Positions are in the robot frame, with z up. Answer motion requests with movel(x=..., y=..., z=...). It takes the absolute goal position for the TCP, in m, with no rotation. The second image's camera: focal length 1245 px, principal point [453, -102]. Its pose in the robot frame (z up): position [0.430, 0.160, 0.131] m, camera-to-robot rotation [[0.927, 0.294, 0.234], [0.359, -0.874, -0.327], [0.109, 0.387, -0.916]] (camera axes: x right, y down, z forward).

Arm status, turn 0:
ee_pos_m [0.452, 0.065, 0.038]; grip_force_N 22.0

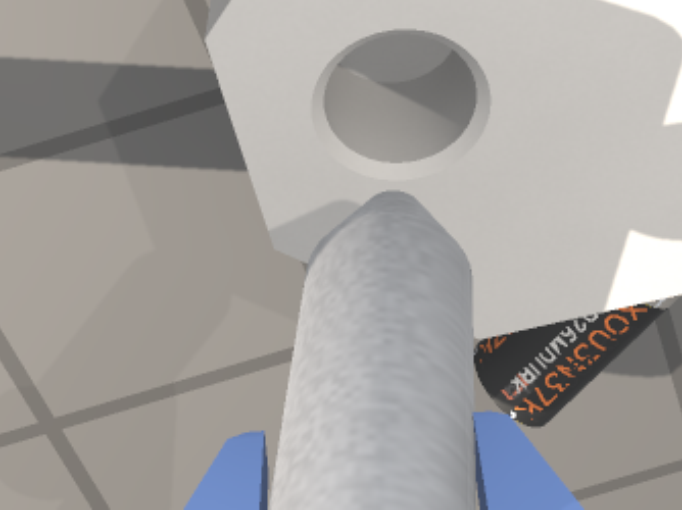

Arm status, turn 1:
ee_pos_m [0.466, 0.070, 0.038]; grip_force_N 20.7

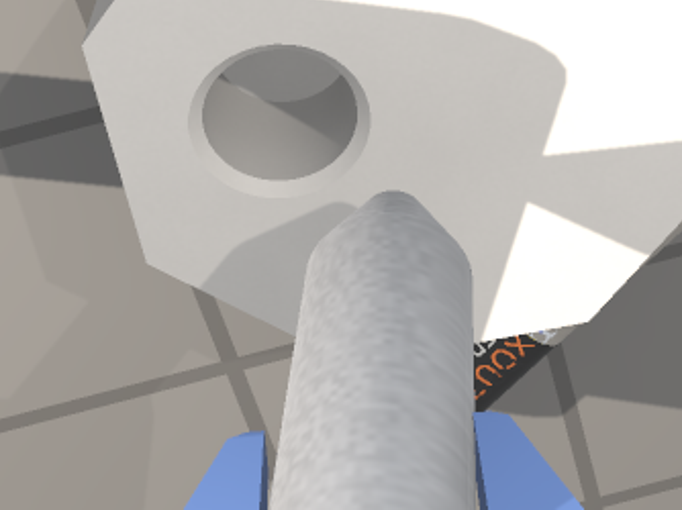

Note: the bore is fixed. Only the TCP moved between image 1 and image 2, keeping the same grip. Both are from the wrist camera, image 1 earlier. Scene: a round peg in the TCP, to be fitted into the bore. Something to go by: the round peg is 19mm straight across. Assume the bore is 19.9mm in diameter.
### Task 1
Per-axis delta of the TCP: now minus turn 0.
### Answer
[0.014, 0.005, 0.000]
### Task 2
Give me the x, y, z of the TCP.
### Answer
[0.466, 0.070, 0.038]
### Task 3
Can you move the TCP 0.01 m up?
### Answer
movel(x=0.466, y=0.070, z=0.048)
